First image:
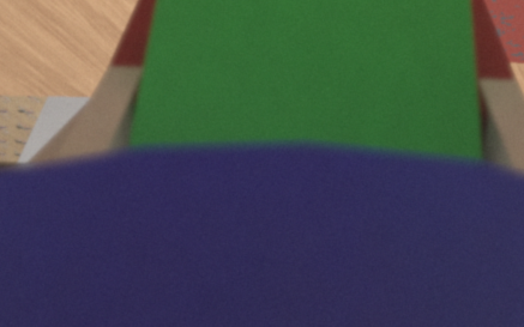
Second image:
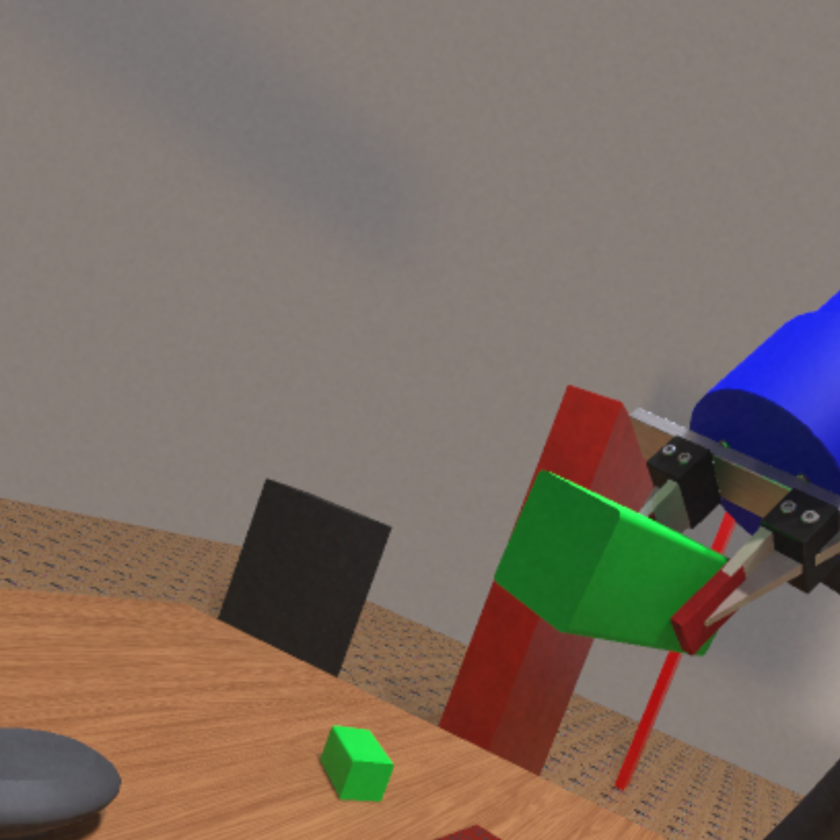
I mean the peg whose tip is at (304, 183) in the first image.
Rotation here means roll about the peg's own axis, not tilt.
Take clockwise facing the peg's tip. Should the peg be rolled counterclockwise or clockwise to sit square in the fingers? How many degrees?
2° clockwise

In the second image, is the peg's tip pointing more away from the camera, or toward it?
Toward

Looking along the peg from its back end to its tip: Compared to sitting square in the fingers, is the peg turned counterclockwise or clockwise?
Clockwise

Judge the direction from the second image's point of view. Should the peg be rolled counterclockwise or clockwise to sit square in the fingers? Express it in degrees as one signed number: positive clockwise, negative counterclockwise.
2
